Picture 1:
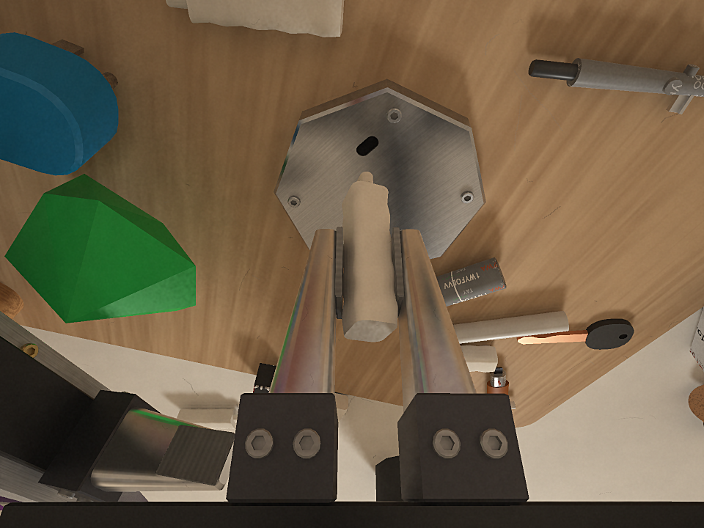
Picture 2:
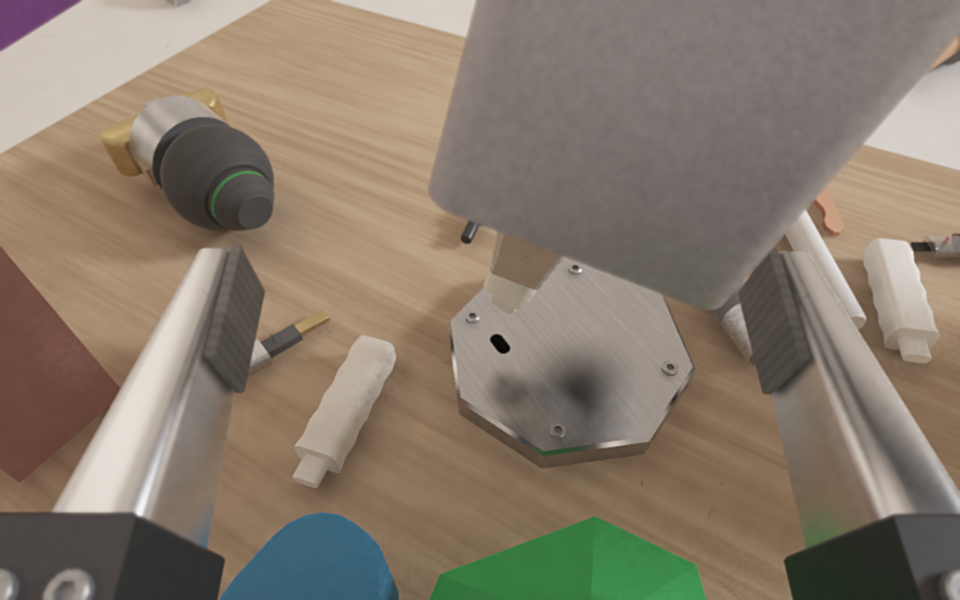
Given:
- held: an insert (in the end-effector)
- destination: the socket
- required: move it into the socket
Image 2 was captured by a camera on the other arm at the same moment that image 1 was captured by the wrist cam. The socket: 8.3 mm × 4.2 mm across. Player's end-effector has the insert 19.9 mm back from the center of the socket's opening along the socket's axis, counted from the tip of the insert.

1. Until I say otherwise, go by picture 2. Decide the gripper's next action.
Tilt the insert's tail end 15° to the left, pivoting on its leading end. Twist it 26° clockwise, as seen from its tail end. Move the insert 1.0 mm to the left and 0.8 mm away from the viewer. Then slide it straight in.
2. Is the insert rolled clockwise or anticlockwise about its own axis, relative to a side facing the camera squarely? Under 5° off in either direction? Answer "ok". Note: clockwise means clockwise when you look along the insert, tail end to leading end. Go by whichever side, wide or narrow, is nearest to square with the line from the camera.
Clockwise
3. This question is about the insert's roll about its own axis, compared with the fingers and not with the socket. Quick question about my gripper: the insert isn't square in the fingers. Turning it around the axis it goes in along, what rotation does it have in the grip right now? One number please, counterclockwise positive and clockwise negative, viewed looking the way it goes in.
-19°
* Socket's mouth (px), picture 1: (367, 146)
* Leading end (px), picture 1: (363, 180)
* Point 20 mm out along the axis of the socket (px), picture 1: (365, 177)
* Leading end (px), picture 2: (503, 305)
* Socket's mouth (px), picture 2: (500, 343)
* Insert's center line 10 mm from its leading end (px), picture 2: (512, 282)
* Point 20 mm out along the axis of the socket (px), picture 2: (499, 303)
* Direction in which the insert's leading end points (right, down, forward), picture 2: [-0.24, 0.64, 0.73]
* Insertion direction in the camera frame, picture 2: [0.03, 0.65, 0.76]
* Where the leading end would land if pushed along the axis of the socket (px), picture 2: (503, 345)
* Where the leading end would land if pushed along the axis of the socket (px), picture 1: (365, 149)
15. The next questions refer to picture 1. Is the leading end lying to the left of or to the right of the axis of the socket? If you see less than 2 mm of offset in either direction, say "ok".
ok
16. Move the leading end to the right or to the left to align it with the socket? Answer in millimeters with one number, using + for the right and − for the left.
+0.5
